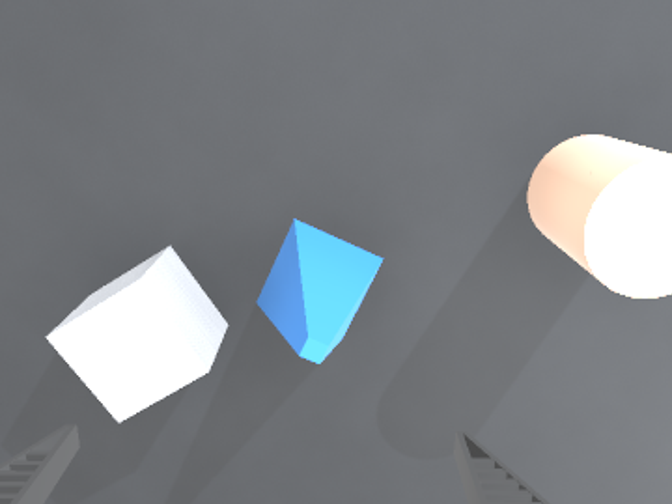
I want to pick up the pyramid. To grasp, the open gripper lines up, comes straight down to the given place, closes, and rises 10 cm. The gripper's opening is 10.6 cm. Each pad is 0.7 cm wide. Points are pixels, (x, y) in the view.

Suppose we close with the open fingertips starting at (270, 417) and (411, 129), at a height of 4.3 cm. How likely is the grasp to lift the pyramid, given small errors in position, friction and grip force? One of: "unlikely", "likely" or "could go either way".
likely
